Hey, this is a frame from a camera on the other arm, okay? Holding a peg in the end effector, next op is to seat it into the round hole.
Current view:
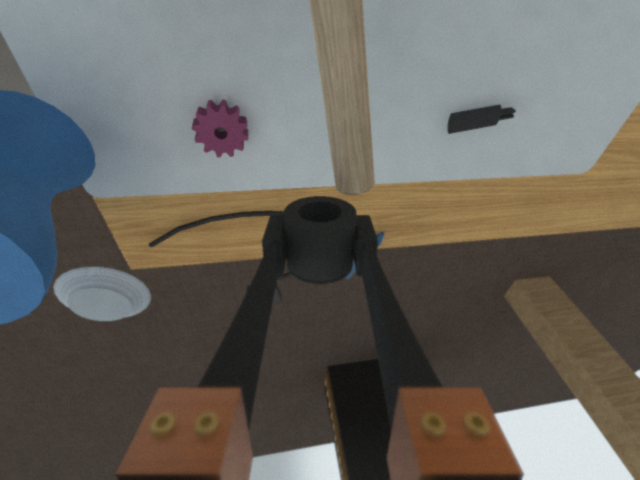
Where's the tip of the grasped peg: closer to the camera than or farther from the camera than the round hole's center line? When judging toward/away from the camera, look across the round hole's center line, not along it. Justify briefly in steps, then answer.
Leading end at [355, 187], round hole at [320, 211]
Gap along the axis ≈ 10.4 mm
Pushed straight in, it lands at [353, 208]
Its miss has a component of 3.6 px farther from the camera
Scale that way ≈ 1.04 px/mm
Offset = 3.6 / 1.04 = 3.5 mm
Final answer: Farther
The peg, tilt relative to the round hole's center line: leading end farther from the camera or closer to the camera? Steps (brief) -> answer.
If it were straight, the peg would be seen about 67° from end-on
It's seen about 65° from end-on
Its back end leans 67 - 65 = 2° closer to the camera, so its leading end points farther from the camera
Final answer: Farther
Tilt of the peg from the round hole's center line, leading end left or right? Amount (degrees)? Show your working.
Leading end at [355, 187]
50 mm back along its center line: [341, 55]
If it were straight, that would be at [364, 52]
The difference has a component of 22.9 px left
At about 2.91 px/mm, that's 22.9 / 2.91 = 7.9 mm
Its back end leans asin(7.9 / 50) = 9° that way, so its leading end points right
Final answer: Right, 9°
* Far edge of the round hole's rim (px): [321, 201]
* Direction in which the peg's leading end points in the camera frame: [0.16, 0.82, 0.55]
